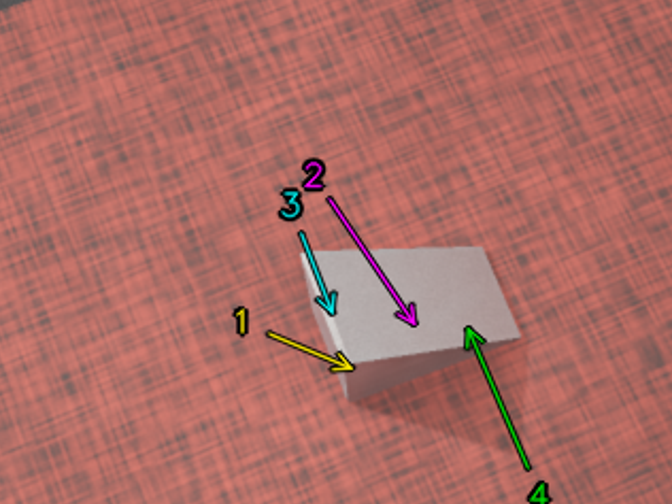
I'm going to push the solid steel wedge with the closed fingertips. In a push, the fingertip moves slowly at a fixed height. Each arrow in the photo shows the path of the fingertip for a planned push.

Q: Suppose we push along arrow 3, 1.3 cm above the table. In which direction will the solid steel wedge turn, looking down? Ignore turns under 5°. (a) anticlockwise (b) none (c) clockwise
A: a

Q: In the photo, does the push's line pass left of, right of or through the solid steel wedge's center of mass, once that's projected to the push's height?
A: Left of it

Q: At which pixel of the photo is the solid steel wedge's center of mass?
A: (392, 318)

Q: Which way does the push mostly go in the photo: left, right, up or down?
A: down

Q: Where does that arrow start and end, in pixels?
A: From (301, 233) to (332, 312)
